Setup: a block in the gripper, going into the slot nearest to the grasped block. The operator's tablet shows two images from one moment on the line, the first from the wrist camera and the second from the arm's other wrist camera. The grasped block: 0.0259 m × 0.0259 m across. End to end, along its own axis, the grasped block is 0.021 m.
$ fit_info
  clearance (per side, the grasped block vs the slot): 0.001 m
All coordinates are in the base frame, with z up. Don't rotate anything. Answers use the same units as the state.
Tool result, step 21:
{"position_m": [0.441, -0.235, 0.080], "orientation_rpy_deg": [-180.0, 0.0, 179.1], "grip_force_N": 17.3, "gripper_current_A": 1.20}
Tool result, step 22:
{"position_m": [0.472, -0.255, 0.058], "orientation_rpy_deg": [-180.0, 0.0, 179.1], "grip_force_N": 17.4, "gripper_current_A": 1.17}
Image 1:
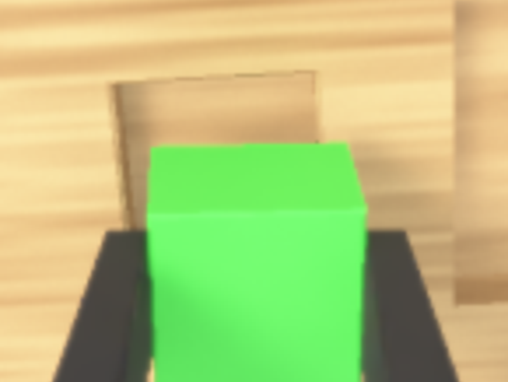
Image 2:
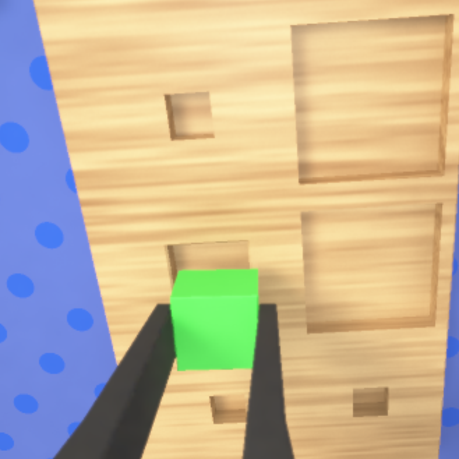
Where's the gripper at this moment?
[0.472, -0.255, 0.058]
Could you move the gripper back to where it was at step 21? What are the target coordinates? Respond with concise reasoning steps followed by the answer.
Now at [0.472, -0.255, 0.058]
Move by [-0.031, 0.020, 0.022]
x: 0.472 - 0.031 = 0.441
y: -0.255 + 0.020 = -0.235
z: 0.058 + 0.022 = 0.080
Final answer: [0.441, -0.235, 0.080]
